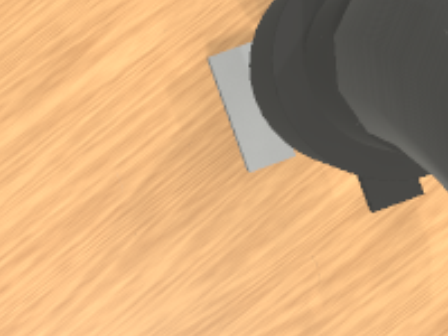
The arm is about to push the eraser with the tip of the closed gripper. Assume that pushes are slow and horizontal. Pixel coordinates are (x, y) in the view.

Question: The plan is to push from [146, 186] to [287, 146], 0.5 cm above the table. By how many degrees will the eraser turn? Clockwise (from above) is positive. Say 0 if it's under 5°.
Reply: -44
